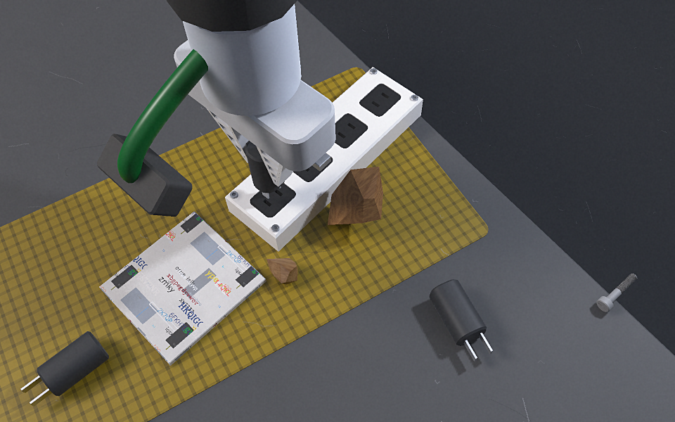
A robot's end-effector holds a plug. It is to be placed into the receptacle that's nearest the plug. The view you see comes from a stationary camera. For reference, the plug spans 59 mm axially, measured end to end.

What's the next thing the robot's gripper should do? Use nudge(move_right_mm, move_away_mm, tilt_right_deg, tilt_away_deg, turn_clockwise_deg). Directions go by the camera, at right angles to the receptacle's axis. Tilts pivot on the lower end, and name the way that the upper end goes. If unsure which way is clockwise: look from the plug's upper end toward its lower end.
nudge(-0.1, -0.1, 0, 0, 0)

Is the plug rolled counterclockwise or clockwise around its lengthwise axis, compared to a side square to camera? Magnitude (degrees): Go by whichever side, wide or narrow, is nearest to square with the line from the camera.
36° counterclockwise
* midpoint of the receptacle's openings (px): (272, 197)
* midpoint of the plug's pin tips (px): (271, 191)
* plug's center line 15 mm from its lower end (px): (269, 180)
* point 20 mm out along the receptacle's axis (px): (270, 184)
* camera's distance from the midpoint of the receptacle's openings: 55.5 cm
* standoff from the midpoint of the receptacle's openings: 9 mm
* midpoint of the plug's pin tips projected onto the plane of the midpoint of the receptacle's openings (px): (273, 197)
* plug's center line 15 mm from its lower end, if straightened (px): (269, 180)
